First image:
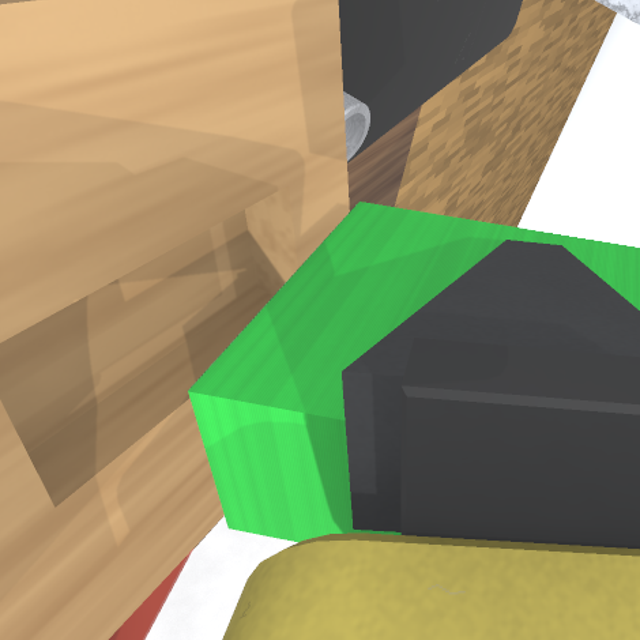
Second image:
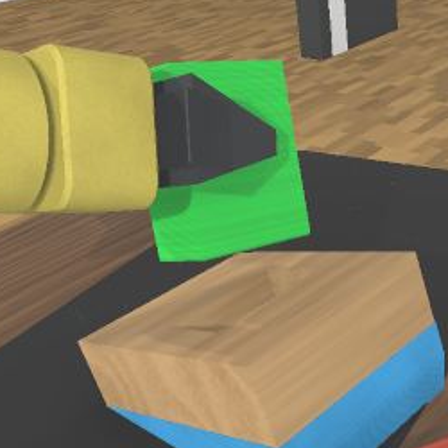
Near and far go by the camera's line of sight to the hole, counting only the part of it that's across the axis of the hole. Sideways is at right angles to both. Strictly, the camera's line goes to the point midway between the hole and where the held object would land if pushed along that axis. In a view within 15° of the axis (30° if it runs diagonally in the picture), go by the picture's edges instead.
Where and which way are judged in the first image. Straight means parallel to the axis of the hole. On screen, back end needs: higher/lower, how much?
Lower, 10°
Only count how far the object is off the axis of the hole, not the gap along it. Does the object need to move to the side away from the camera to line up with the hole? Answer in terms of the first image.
No
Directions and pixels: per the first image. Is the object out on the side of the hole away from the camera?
Yes
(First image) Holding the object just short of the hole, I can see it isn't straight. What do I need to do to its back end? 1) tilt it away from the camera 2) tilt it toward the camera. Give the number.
2
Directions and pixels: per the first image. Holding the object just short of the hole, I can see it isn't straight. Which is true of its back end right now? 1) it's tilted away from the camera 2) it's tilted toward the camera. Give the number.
1
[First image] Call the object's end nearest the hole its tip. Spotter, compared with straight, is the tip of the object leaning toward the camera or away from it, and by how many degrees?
Toward the camera, 7°
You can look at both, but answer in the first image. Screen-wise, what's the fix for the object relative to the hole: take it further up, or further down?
Take it further down on the screen.
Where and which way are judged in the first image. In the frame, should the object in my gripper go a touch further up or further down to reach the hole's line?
down
